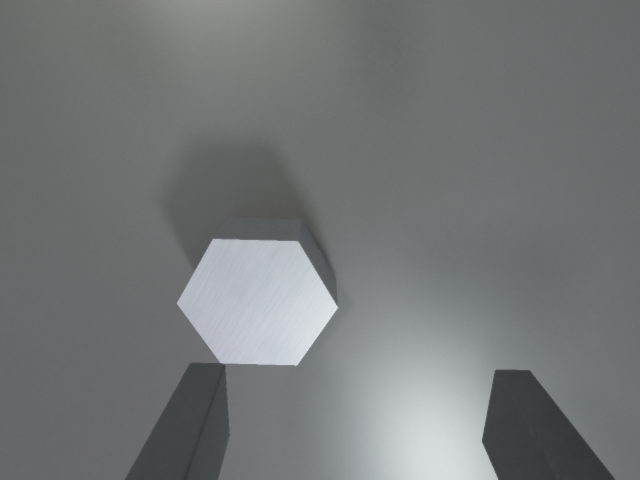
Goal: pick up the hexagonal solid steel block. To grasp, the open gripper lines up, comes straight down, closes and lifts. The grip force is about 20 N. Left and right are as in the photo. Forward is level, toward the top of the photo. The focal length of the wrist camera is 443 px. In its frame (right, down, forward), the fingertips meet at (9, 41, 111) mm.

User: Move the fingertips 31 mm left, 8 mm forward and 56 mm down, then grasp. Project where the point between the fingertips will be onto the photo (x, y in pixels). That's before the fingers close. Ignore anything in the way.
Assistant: (261, 278)

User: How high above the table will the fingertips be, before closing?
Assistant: 10 mm

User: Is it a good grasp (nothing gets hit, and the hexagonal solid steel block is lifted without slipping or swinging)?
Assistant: Yes

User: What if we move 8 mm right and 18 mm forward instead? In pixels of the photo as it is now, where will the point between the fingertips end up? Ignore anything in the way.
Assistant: (393, 341)
